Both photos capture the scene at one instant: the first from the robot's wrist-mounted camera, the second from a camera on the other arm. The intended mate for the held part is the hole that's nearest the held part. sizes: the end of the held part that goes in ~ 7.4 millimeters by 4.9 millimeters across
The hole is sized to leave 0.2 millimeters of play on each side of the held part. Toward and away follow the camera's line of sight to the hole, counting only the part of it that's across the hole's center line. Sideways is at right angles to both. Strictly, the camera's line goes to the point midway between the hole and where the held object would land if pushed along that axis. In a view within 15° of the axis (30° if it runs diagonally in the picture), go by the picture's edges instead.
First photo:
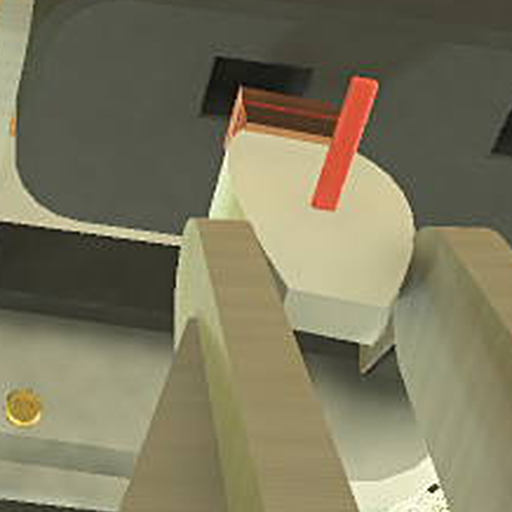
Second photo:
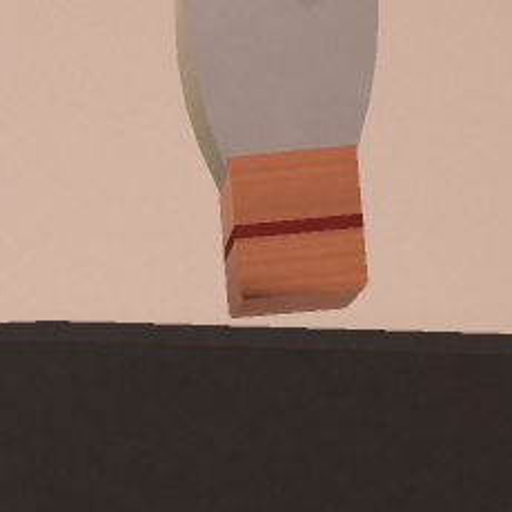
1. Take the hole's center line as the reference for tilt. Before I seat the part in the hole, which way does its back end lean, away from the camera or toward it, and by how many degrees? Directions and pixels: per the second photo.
Away from the camera, by 5 degrees.
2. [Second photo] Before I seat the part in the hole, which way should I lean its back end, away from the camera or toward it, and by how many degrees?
Toward the camera, by 5 degrees.
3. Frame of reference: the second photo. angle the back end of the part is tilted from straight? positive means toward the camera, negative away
-5°
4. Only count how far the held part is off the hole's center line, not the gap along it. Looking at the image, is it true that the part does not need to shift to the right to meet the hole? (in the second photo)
Yes
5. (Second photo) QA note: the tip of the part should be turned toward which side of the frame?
Left
